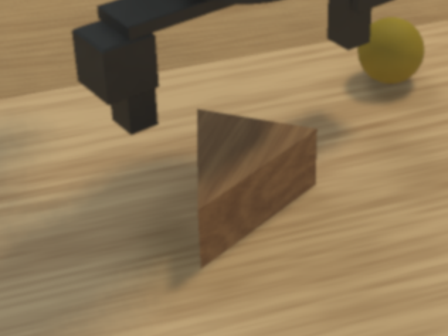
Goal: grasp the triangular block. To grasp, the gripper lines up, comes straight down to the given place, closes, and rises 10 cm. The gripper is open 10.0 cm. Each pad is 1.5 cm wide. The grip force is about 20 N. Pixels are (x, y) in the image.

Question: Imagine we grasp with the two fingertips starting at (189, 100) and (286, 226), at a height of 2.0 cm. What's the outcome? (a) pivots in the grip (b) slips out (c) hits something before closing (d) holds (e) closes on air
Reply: d
